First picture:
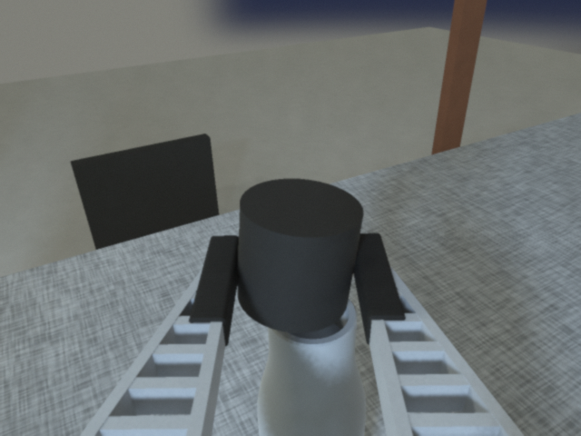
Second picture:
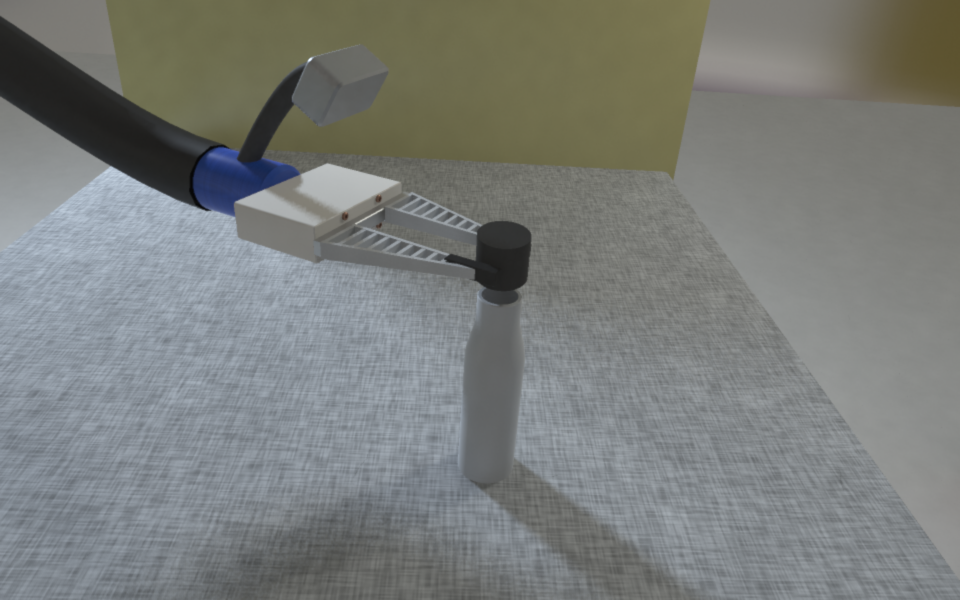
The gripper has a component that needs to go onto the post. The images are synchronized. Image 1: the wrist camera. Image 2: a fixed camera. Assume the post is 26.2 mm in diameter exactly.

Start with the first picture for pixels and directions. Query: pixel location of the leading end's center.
[292, 294]
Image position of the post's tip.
[311, 311]
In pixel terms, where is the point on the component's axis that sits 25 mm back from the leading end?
[300, 215]
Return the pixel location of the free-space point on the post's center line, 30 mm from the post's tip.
[312, 223]
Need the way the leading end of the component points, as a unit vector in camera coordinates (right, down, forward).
[-0.08, 0.87, 0.49]
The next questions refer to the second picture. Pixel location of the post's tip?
[500, 295]
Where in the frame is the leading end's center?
[501, 276]
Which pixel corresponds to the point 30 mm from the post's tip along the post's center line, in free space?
[504, 248]
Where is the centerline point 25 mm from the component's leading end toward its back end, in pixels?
[503, 239]
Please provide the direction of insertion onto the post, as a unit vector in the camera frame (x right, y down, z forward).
[-0.07, 0.87, 0.49]
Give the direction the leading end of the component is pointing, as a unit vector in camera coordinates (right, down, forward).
[-0.05, 0.82, 0.58]
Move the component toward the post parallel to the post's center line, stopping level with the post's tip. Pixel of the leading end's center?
[500, 289]
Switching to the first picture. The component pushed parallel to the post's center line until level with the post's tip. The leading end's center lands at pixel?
[293, 318]
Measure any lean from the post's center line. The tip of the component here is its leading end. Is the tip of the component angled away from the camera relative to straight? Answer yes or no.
no
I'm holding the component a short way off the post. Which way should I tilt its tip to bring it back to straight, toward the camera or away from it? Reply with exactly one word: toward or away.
away
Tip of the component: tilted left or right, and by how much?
Left by 6°
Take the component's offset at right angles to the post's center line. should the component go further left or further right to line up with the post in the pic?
further right
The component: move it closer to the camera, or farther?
Farther
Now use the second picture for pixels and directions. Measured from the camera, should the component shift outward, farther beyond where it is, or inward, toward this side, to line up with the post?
Inward
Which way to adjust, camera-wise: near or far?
Near.
